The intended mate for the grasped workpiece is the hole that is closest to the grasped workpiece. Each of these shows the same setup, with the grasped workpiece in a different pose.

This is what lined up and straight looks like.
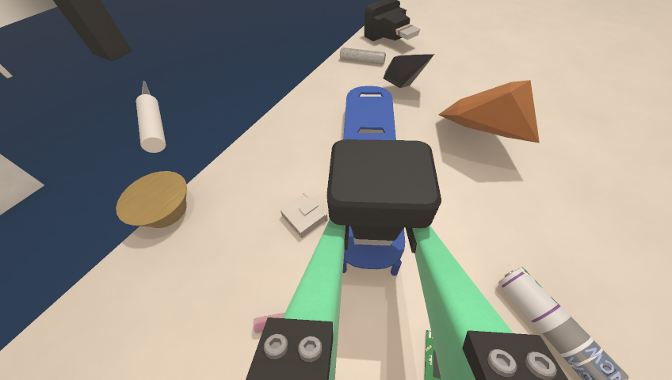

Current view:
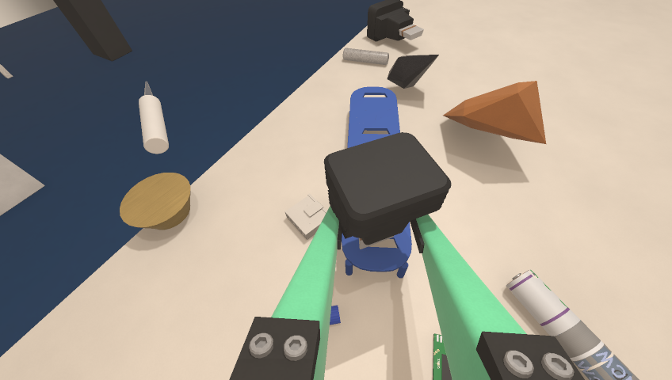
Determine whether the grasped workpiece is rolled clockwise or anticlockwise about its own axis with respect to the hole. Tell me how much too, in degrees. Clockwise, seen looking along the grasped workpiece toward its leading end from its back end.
25° anticlockwise
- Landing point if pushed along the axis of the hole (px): (374, 239)
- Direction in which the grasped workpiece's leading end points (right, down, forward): [0.04, 0.60, 0.80]
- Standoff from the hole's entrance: 0.4 mm

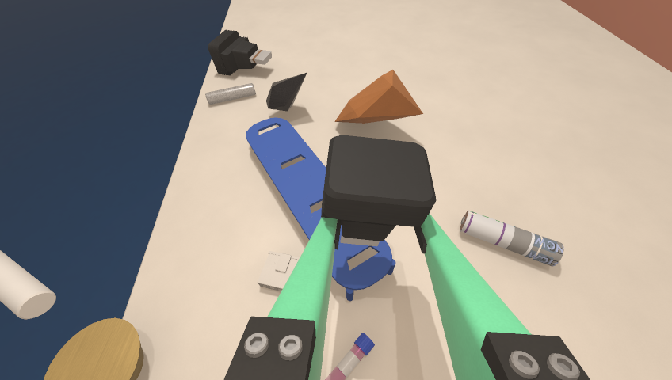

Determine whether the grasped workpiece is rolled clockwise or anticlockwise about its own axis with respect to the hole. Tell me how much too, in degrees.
36° clockwise
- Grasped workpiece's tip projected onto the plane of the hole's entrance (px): (358, 250)
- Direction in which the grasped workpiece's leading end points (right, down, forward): [-0.08, 0.64, 0.77]
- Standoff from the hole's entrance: 16.3 mm

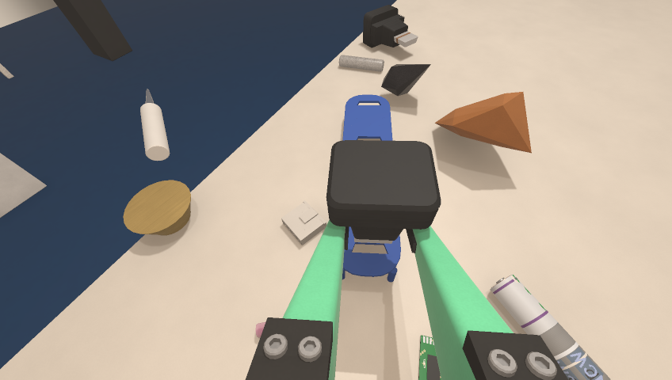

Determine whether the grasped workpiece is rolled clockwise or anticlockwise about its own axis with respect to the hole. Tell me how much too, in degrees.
0°
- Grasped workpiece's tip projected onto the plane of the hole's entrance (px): (371, 245)
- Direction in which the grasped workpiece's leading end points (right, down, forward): [0.05, 0.59, 0.81]
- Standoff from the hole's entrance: 11.5 mm
